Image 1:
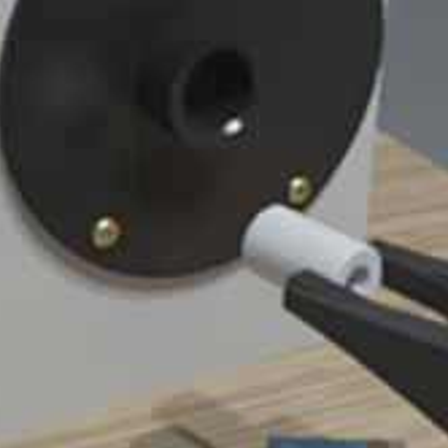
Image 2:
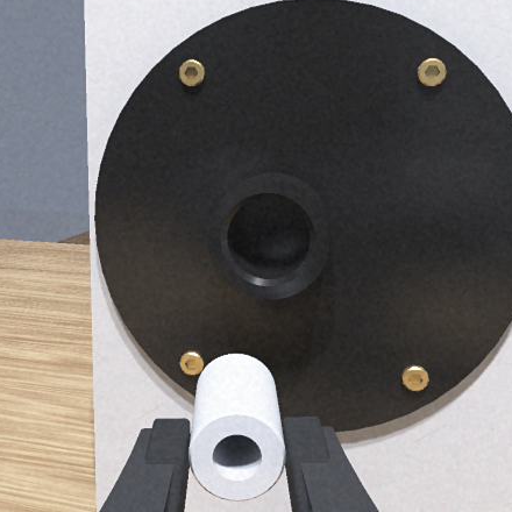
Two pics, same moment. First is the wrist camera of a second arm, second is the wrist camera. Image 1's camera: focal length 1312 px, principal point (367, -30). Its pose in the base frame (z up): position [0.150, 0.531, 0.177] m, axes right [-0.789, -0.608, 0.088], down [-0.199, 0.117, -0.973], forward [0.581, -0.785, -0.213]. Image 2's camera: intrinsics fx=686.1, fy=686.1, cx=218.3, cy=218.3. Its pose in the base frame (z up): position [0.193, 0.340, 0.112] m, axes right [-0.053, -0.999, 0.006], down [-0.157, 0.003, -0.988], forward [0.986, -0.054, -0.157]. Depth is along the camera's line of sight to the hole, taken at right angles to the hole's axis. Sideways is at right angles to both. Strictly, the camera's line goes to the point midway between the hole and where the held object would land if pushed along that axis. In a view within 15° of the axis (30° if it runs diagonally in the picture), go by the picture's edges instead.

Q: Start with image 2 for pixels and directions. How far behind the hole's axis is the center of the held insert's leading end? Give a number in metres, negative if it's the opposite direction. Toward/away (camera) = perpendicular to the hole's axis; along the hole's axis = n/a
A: +0.0246
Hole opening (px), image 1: (222, 92)
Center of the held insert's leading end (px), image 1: (269, 240)
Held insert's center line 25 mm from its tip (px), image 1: (355, 282)
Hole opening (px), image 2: (267, 240)
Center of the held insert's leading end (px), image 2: (236, 391)
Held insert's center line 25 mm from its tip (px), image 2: (237, 456)
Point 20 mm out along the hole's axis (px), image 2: (257, 258)
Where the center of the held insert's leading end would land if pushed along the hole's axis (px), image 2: (252, 347)
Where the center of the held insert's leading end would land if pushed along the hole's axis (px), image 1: (203, 198)

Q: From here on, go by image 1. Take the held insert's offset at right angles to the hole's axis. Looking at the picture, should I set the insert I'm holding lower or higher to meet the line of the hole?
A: higher
